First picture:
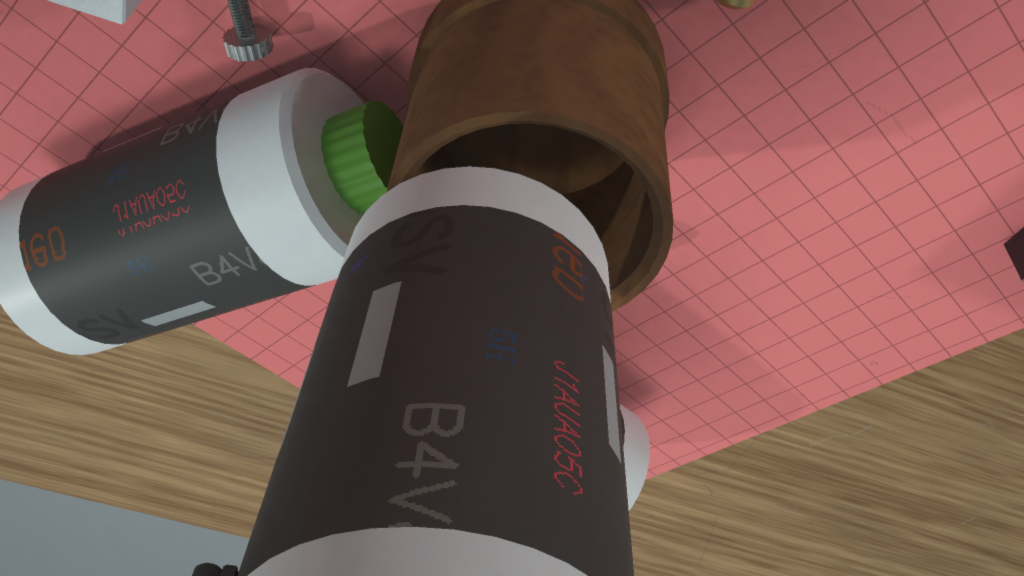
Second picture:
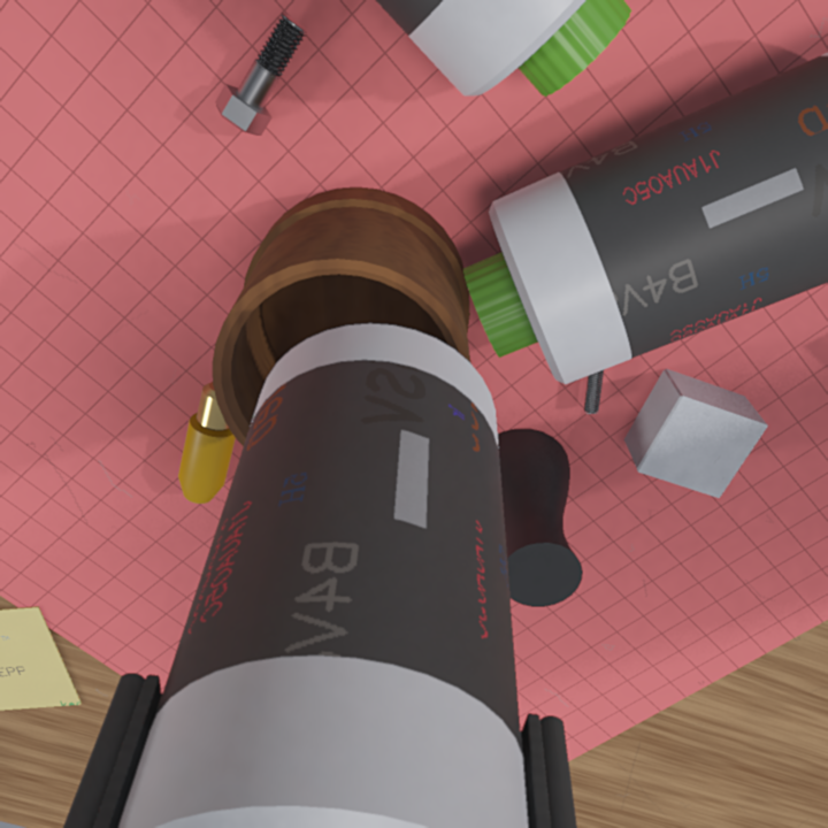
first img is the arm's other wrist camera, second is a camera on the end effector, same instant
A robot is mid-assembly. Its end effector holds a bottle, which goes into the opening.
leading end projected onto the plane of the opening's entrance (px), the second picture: (380, 390)
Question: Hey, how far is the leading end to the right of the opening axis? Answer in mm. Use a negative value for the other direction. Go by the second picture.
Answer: 9.3
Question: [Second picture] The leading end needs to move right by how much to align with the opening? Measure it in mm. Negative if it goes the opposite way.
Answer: -9.3
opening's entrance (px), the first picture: (527, 233)
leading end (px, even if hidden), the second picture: (377, 421)
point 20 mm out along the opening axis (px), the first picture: (521, 300)
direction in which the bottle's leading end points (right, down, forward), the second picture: [0.04, -0.60, 0.80]
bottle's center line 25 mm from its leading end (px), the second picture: (368, 497)
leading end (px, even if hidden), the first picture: (477, 275)
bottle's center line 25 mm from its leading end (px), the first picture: (467, 358)
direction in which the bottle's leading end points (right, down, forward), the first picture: [0.04, -0.60, 0.80]
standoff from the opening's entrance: 15.0 mm
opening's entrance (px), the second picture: (342, 385)
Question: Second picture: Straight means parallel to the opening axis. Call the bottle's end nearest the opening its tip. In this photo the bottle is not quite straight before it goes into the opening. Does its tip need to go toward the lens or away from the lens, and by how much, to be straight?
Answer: Away from the lens, 8°
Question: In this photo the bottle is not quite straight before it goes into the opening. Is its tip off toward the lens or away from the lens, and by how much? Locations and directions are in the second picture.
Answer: Toward the lens, 8°
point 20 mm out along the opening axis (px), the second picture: (334, 426)
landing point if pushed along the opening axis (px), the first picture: (484, 226)
